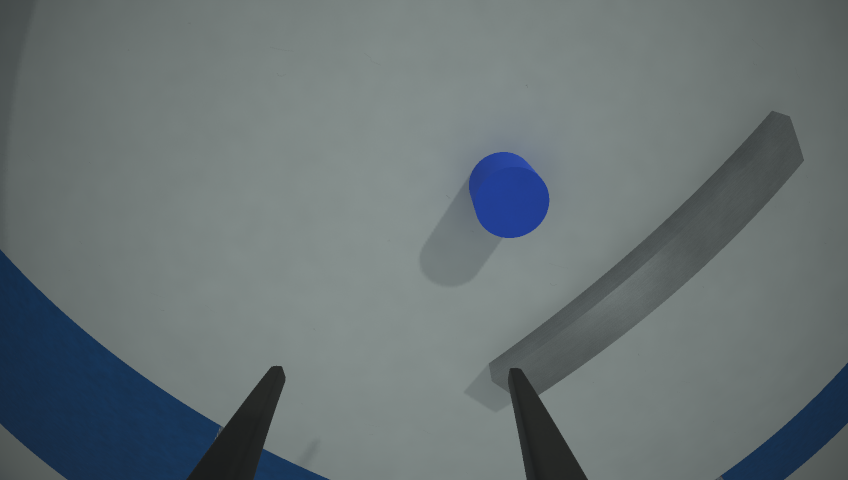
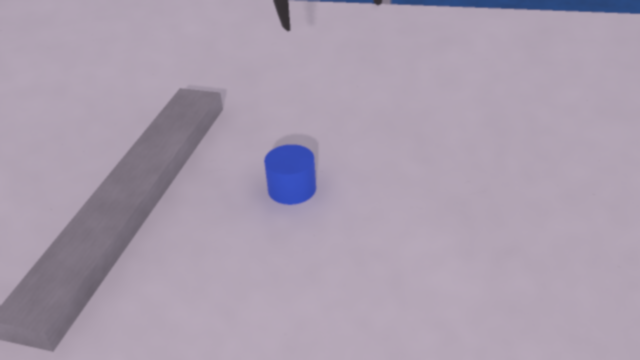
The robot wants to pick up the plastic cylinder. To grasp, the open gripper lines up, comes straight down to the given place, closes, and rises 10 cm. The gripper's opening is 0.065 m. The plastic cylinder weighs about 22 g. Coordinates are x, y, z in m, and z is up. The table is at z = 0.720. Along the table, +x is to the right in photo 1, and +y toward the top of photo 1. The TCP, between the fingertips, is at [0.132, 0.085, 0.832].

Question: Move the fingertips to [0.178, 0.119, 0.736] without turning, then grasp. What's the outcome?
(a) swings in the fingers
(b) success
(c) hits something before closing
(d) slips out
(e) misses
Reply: d

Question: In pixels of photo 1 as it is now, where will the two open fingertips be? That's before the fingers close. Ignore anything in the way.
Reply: [435, 164] and [571, 165]

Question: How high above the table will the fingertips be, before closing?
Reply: 0.016 m

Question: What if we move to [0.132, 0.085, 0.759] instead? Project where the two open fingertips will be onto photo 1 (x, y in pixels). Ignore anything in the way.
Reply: [331, 253] and [479, 252]

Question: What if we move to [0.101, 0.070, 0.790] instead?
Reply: [250, 320] and [405, 324]

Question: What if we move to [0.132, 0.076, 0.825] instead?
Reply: [296, 375] and [501, 377]

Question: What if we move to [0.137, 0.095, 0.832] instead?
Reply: [294, 349] and [532, 348]
